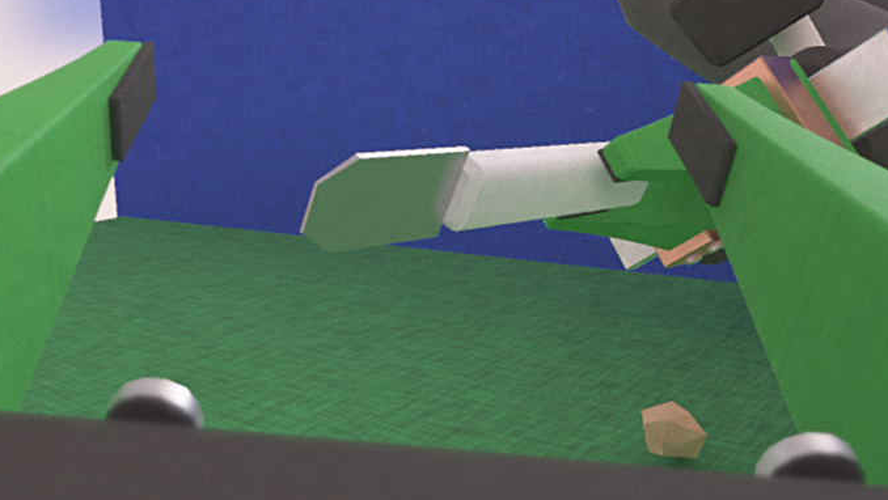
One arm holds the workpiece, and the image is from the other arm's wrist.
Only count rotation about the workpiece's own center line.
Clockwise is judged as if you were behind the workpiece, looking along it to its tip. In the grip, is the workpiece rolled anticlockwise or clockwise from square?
Clockwise

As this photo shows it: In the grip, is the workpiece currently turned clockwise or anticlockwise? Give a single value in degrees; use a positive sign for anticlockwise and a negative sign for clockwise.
30

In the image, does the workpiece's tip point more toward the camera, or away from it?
Toward

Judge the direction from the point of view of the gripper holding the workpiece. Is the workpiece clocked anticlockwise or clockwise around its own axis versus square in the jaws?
Clockwise
